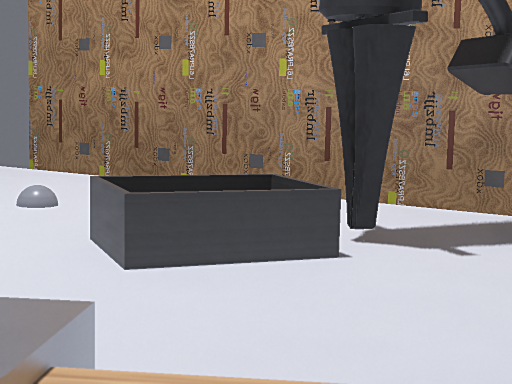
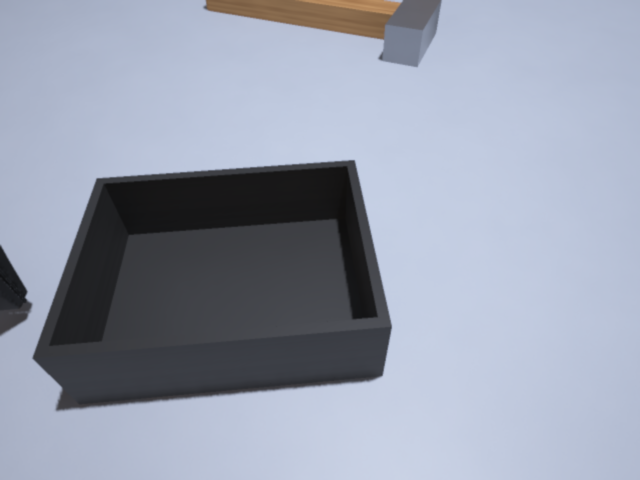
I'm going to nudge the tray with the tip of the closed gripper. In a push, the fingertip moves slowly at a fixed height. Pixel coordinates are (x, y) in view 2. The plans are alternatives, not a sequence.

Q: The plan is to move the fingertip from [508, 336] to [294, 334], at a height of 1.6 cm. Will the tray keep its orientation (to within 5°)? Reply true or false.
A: false

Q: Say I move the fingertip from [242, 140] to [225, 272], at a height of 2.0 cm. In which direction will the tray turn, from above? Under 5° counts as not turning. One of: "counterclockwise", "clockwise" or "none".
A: none

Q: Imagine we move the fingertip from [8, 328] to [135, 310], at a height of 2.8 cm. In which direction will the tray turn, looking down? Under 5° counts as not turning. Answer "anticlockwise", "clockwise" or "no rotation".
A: anticlockwise

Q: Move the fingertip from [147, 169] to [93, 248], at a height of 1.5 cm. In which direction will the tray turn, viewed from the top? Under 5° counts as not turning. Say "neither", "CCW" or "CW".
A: CCW

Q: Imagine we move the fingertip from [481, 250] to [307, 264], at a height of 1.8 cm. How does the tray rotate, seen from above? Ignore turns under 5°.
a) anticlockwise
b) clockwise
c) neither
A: c

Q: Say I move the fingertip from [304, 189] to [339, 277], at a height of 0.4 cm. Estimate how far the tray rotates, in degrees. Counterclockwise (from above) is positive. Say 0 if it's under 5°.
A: -35

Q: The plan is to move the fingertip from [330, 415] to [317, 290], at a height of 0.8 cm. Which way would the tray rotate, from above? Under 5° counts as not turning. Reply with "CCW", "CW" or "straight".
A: CCW
